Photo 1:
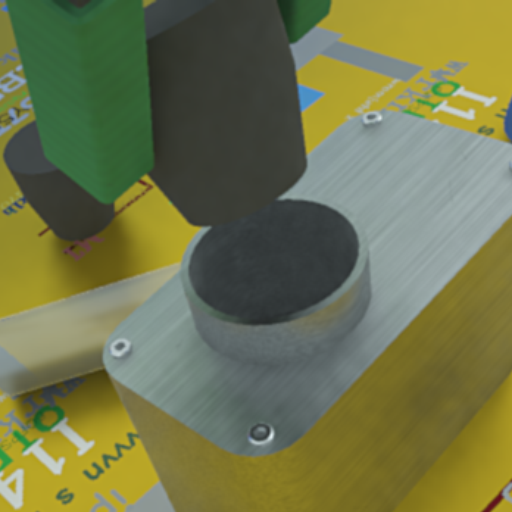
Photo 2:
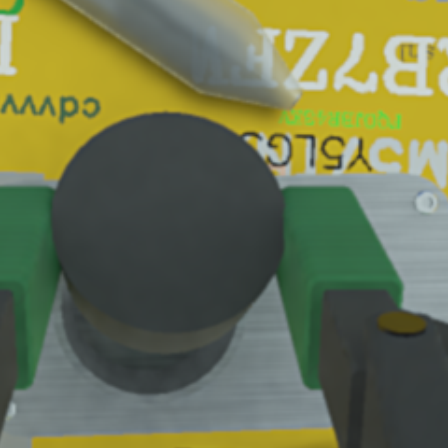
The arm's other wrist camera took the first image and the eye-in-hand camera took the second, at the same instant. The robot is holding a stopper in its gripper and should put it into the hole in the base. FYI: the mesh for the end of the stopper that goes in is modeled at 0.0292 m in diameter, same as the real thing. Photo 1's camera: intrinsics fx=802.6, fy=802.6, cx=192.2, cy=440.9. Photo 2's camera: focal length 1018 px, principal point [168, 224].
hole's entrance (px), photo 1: [271, 255]
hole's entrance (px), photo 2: [150, 305]
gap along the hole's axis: 12 mm
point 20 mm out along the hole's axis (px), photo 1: [253, 158]
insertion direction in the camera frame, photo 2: [-0.04, 0.00, 1.00]
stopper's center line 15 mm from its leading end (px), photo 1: [207, 104]
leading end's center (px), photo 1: [245, 189]
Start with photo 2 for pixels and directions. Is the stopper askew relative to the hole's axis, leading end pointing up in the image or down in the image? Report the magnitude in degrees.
20° down
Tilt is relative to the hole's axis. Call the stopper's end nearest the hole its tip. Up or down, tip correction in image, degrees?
Up 20°
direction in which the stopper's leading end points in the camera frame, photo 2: [-0.07, 0.35, 0.94]
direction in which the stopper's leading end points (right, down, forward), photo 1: [0.43, 0.72, 0.55]
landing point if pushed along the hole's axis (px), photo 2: [154, 280]
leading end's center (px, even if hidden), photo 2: [157, 284]
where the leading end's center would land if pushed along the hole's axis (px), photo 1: [256, 244]
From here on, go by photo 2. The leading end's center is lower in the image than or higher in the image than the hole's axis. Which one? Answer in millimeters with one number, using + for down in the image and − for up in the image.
-4
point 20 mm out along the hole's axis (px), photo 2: [154, 316]
